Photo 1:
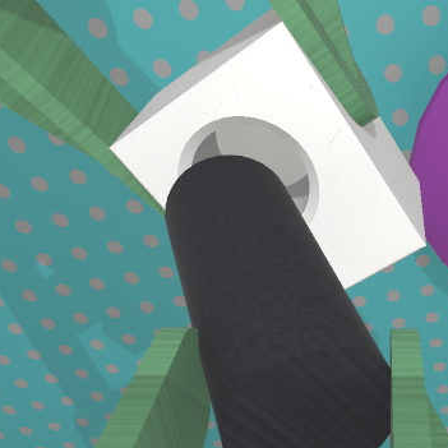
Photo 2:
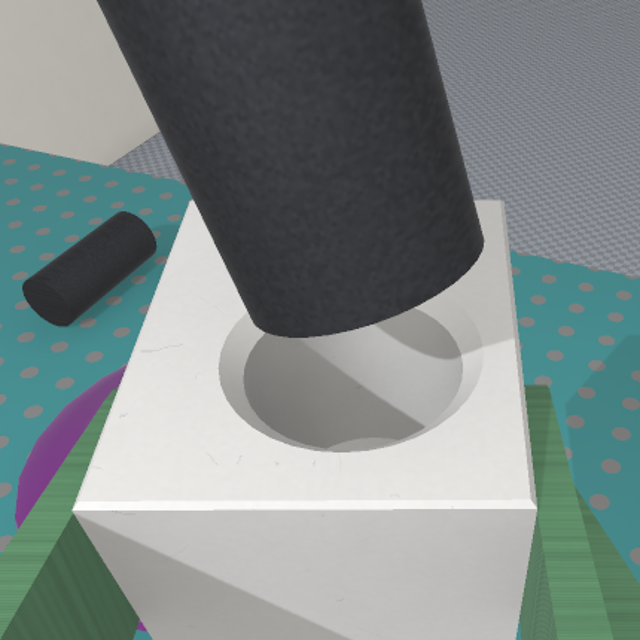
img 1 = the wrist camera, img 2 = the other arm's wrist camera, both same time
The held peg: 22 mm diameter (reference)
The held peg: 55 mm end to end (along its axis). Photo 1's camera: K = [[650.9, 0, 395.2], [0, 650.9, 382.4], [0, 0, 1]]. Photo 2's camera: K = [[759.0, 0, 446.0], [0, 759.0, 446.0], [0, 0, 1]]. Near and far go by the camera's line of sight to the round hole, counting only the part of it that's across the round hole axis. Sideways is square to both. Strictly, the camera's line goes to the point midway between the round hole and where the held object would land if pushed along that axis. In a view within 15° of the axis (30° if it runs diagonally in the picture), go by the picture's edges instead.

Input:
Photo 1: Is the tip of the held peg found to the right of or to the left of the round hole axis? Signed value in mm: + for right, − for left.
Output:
-1.3
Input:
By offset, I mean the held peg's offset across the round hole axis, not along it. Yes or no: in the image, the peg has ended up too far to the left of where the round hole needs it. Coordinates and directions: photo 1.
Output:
Yes
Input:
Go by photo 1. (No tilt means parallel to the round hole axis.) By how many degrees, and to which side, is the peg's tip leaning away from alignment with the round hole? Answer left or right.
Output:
19 degrees, left
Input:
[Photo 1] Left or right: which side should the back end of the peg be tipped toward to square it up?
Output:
Left
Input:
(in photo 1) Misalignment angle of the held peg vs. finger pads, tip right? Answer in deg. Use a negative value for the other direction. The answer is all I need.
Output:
-20
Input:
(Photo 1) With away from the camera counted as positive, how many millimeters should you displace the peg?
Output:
-1.6 mm
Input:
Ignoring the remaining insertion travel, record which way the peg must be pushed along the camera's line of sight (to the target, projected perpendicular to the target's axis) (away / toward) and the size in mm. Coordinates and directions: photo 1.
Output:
Toward, 1.6 mm
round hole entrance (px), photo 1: (249, 188)
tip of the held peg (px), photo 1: (230, 216)
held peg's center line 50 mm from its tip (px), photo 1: (305, 398)
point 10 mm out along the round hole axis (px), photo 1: (240, 211)
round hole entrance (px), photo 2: (352, 352)
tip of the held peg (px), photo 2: (365, 271)
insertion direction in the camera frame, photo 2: [-0.01, 0.65, 0.76]
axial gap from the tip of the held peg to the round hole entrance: 10.0 mm
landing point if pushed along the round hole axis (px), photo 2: (372, 354)
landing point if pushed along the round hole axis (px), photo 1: (239, 192)
